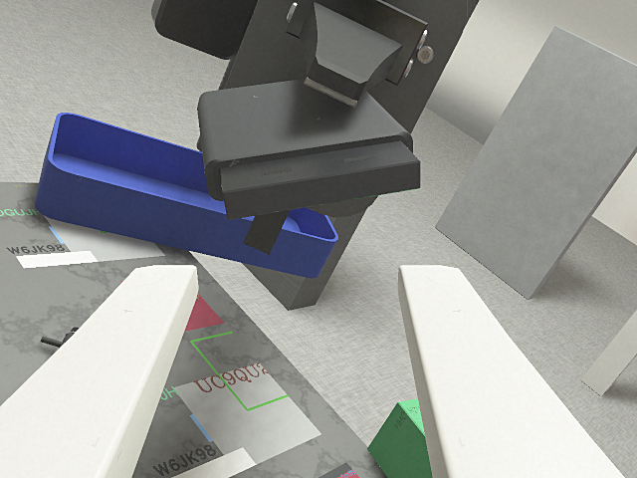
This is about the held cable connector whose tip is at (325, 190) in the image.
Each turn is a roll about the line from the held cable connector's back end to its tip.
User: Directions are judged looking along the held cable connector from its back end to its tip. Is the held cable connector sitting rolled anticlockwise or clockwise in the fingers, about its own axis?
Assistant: Clockwise
